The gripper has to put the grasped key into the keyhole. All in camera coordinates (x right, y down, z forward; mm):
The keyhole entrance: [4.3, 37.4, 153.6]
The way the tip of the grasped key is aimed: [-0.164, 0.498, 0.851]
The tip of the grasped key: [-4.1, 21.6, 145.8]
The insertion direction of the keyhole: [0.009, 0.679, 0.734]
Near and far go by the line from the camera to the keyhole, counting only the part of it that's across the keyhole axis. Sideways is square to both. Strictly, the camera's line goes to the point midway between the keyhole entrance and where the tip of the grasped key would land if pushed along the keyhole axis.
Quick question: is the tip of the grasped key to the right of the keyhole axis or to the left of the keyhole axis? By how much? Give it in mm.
8.2 mm left

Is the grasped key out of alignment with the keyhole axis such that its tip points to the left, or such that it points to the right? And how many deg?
10 deg left

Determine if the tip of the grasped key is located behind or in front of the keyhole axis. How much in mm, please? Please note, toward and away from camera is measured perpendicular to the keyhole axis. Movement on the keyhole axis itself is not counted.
6.4 mm behind

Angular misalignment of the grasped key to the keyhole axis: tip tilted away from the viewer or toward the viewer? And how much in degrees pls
13 deg away
